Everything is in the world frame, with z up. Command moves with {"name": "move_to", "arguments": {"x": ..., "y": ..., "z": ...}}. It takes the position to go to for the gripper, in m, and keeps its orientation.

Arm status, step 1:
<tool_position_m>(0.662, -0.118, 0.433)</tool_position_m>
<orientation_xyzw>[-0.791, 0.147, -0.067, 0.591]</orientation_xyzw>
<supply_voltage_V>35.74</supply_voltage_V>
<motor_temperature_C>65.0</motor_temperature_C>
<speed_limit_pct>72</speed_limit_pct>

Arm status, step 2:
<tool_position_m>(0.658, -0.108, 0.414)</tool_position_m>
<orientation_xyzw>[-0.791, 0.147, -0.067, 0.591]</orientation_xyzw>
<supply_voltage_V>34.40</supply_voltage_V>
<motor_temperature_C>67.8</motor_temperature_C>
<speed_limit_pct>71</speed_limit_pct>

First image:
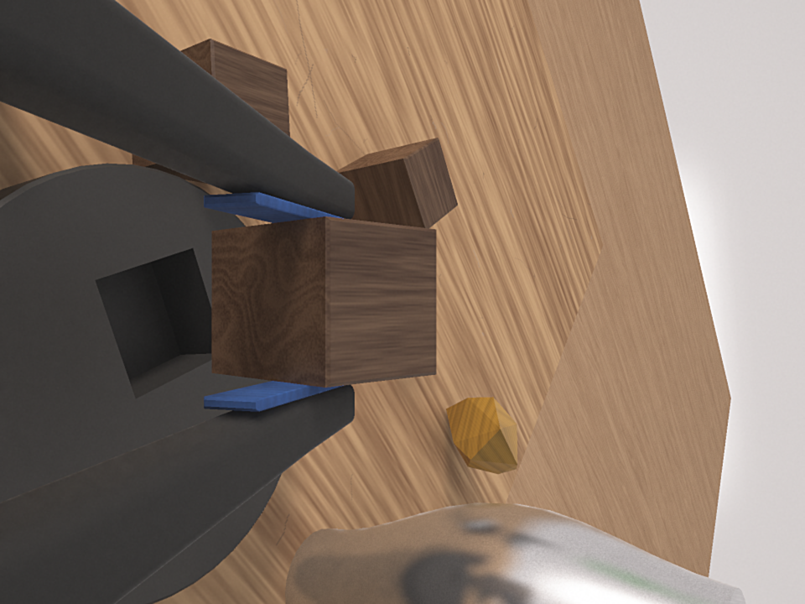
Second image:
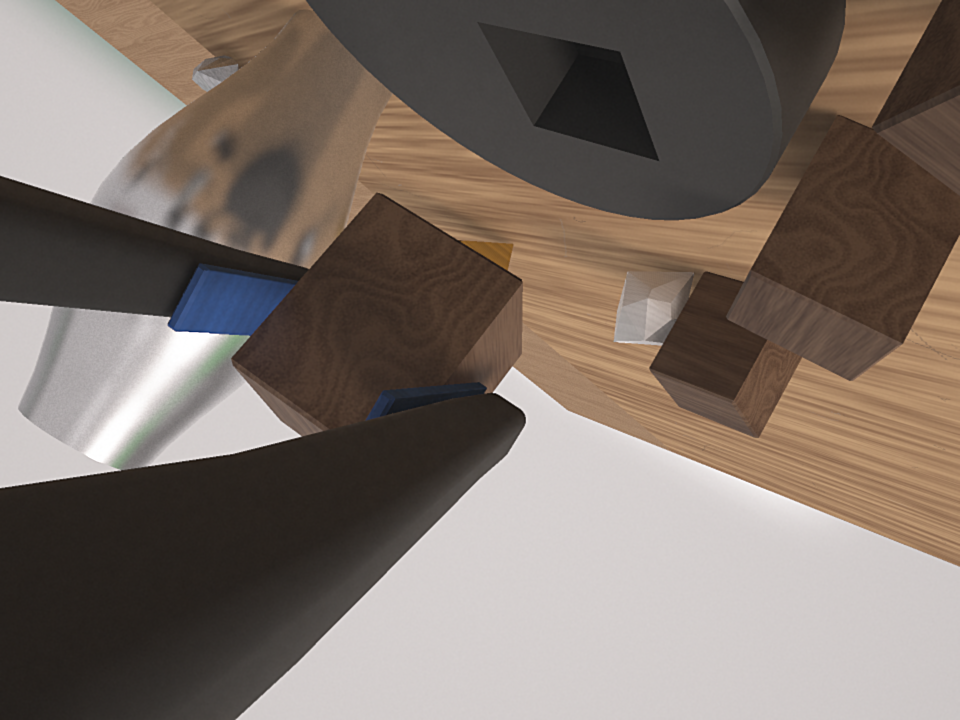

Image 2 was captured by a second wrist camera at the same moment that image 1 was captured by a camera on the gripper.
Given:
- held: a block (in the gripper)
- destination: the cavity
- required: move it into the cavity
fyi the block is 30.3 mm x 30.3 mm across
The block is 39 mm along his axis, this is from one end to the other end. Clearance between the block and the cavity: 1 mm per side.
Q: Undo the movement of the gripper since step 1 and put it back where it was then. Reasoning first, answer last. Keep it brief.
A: Now at (0.658, -0.108, 0.414)
Move by (0.004, -0.010, 0.019)
x: 0.658 + 0.004 = 0.662
y: -0.108 - 0.010 = -0.118
z: 0.414 + 0.019 = 0.433
So: {"name": "move_to", "arguments": {"x": 0.662, "y": -0.118, "z": 0.433}}
